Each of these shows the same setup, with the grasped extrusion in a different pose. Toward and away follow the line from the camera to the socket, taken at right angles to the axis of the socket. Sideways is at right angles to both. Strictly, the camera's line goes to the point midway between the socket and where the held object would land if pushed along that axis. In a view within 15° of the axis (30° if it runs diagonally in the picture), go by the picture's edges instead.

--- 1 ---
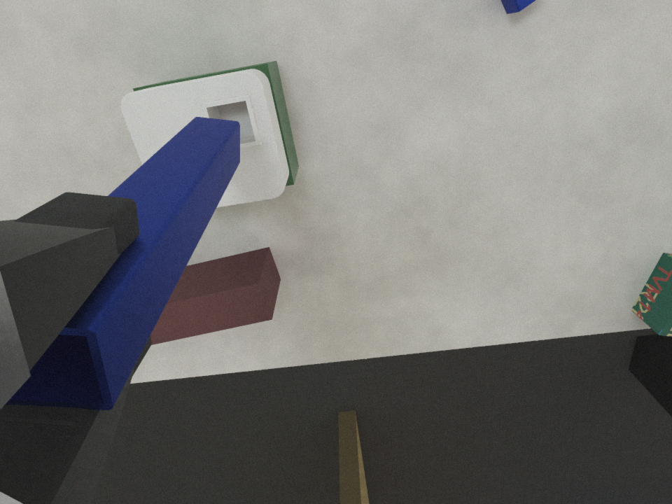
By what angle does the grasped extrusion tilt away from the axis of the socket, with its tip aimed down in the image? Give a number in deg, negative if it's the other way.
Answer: -4
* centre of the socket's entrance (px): (231, 124)
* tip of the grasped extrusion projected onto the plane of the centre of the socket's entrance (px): (231, 129)
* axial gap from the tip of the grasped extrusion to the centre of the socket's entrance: 29.6 mm

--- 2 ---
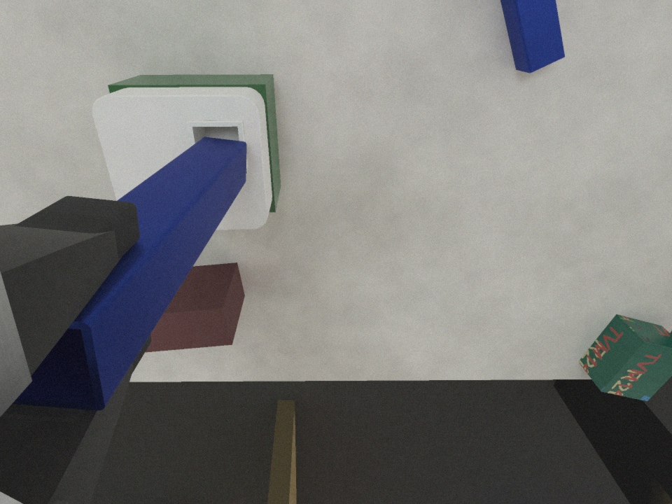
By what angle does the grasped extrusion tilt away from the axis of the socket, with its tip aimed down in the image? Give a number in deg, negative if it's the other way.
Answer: 3
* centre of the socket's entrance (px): (218, 149)
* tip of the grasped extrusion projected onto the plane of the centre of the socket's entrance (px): (226, 158)
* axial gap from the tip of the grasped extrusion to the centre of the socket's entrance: 4.0 mm

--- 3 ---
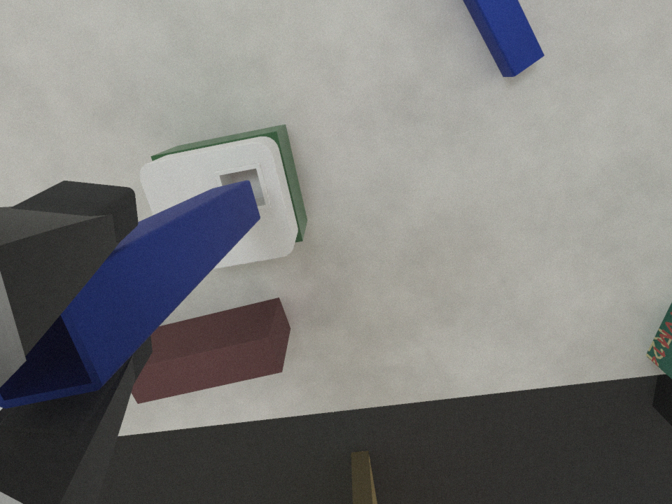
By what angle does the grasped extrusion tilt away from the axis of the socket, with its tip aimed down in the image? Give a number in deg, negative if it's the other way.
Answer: 6
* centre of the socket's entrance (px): (242, 190)
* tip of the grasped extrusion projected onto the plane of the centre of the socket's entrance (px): (246, 191)
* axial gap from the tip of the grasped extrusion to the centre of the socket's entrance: 26.4 mm

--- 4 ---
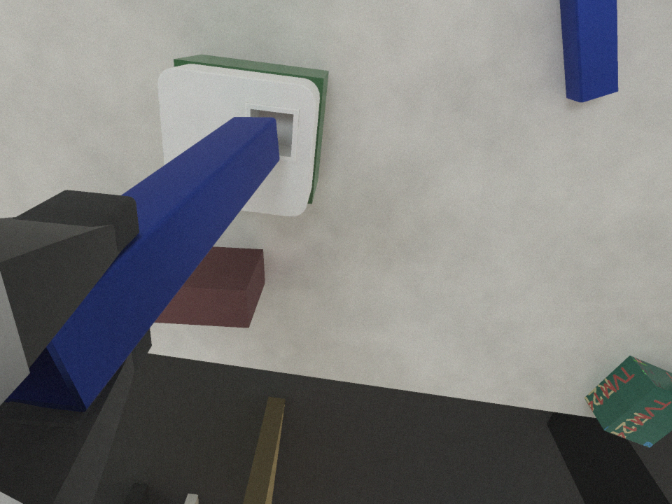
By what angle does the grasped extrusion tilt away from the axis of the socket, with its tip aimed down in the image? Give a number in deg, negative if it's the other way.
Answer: -3
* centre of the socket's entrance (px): (271, 133)
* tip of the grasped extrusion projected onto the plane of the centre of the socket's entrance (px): (262, 132)
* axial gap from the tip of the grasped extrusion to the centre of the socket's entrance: 14.3 mm

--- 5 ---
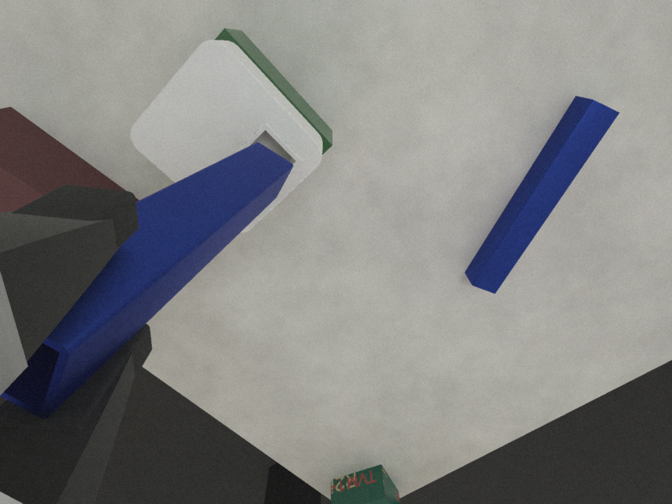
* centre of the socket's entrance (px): (266, 160)
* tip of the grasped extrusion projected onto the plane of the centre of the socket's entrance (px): (269, 164)
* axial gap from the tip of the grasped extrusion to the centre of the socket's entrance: 12.4 mm

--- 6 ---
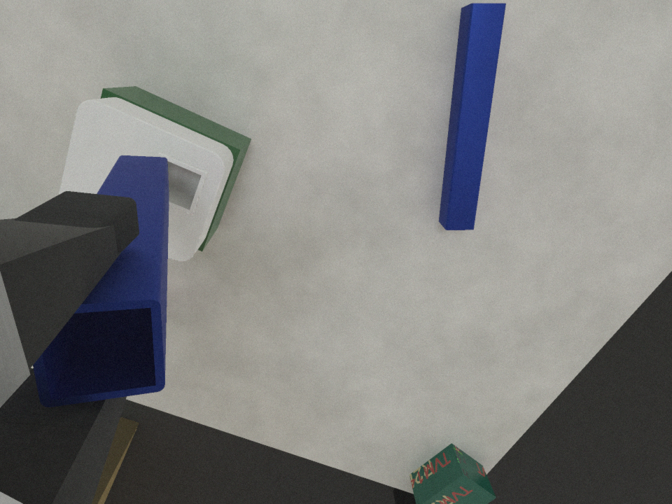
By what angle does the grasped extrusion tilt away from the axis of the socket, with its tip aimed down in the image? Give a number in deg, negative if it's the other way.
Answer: 0
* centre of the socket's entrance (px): (176, 185)
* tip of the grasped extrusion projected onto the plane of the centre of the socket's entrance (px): (162, 167)
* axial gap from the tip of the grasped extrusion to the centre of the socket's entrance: 23.2 mm

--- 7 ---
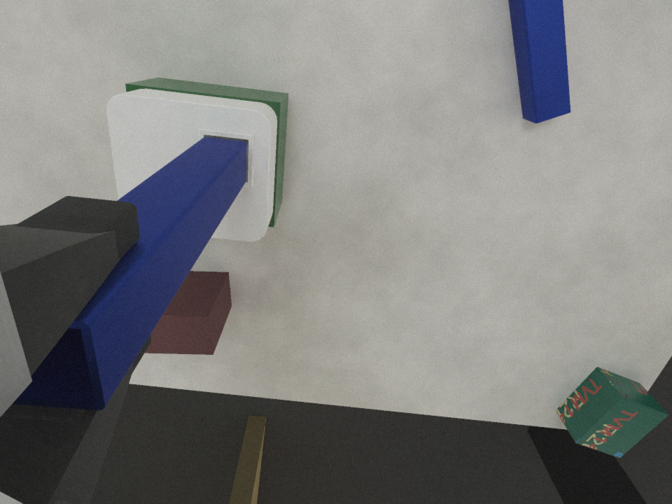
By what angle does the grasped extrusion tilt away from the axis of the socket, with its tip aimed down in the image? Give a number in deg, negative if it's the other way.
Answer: 0
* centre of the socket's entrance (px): (226, 159)
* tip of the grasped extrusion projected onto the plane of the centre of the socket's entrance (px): (226, 159)
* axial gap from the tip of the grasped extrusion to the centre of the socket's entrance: 3.3 mm
